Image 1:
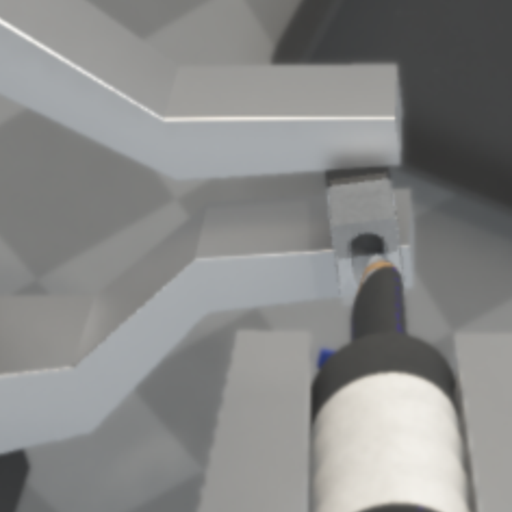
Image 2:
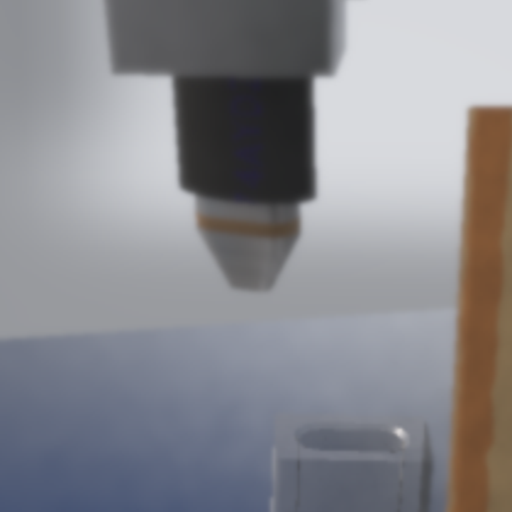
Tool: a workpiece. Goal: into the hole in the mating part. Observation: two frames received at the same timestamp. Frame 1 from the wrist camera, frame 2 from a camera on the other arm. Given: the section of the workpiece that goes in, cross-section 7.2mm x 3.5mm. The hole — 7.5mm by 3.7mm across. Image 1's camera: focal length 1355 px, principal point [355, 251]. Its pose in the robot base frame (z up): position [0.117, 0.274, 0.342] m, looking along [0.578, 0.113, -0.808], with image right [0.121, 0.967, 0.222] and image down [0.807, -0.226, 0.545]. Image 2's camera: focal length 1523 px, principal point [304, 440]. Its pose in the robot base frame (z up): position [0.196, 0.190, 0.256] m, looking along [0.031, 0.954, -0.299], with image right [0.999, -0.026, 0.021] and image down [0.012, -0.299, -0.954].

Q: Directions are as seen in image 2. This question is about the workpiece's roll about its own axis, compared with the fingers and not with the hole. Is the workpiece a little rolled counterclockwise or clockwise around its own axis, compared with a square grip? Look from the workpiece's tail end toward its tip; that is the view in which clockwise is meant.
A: Clockwise
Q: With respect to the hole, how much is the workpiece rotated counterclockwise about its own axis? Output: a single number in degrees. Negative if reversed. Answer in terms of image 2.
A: -22
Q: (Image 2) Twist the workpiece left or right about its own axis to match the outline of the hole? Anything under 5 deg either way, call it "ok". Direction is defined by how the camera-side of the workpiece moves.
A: Right
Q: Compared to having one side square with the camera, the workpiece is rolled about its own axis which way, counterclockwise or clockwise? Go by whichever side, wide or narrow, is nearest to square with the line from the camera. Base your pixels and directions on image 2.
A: Clockwise
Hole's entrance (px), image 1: [368, 263]
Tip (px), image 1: [374, 267]
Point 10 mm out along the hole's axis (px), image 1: [376, 320]
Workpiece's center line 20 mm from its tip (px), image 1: [381, 395]
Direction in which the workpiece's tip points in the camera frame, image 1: [-0.02, -0.54, 0.84]
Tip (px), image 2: [251, 286]
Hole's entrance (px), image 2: [351, 436]
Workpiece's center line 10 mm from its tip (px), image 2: [244, 141]
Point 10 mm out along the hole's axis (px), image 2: [358, 303]
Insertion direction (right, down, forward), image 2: [-0.03, 0.89, 0.45]
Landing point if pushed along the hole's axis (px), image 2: [248, 431]
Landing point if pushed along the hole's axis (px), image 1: [366, 207]
